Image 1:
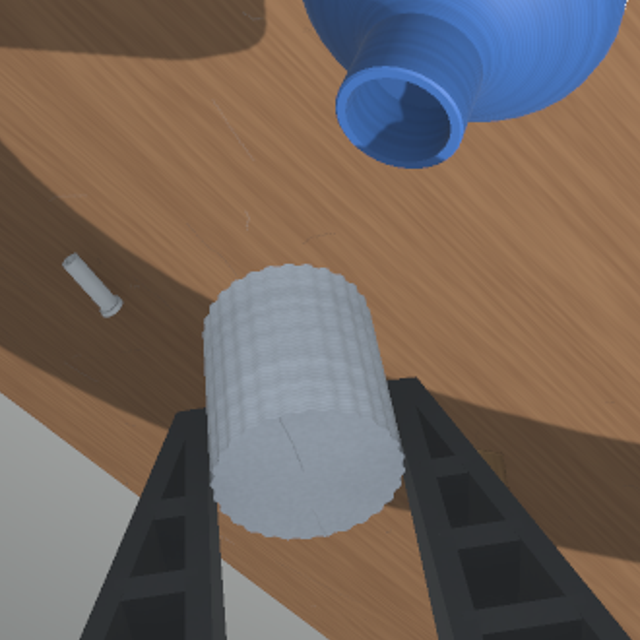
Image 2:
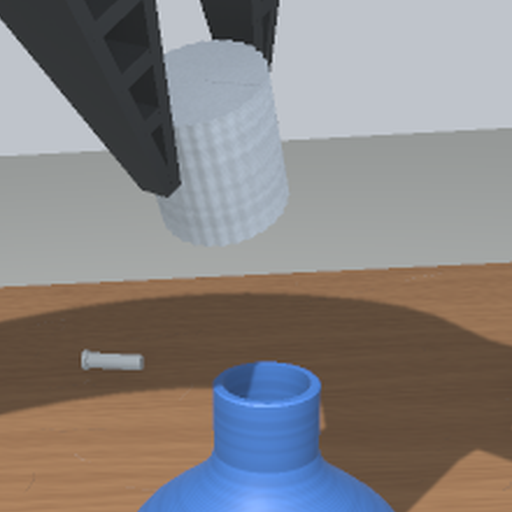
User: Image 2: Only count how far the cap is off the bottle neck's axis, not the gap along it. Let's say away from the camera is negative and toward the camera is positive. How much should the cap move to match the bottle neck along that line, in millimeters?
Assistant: +17.4 mm
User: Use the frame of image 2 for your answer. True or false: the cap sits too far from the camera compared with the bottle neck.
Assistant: True
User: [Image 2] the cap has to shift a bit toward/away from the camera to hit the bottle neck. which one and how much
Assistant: toward, 17.4 mm
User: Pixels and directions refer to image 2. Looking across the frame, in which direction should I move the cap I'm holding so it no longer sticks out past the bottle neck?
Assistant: To the right.
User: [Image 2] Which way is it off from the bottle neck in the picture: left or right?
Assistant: Left
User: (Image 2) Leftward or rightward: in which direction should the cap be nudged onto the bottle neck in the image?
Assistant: Rightward
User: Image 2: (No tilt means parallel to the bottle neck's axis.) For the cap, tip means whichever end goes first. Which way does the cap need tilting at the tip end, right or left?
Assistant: Left
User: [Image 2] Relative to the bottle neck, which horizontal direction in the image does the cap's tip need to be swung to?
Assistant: Left
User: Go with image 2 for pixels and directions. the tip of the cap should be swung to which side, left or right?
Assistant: left
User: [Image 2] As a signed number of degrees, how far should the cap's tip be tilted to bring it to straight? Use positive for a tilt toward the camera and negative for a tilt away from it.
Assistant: +26°
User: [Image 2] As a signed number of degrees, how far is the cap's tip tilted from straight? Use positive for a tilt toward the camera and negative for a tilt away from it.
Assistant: -26°
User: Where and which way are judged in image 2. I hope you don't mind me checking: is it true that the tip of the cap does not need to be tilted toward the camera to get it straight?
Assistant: No
